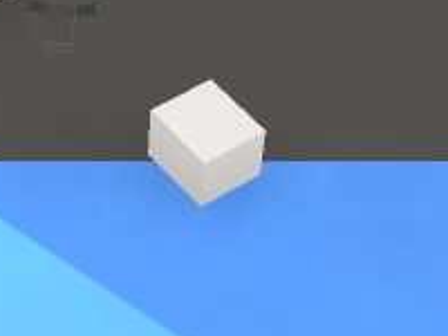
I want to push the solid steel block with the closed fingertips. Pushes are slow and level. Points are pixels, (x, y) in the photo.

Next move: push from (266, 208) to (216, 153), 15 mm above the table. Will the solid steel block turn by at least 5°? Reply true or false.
false
